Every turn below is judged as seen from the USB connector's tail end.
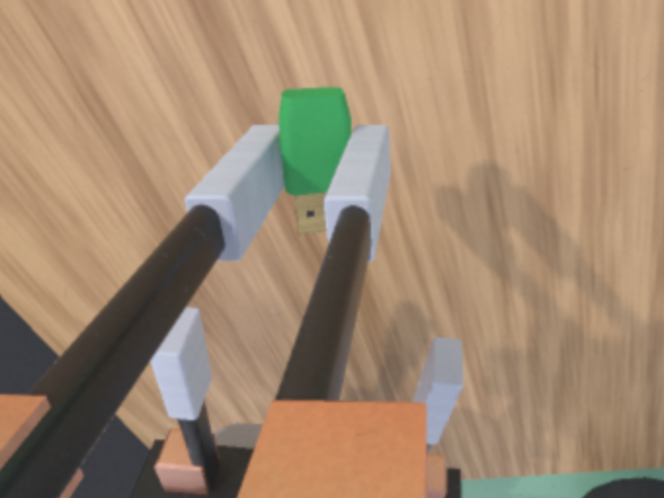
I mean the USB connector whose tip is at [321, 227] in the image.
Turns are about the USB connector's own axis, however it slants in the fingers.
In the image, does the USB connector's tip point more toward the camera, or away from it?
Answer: away
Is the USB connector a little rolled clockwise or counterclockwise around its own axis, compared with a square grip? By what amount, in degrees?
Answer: 20° counterclockwise
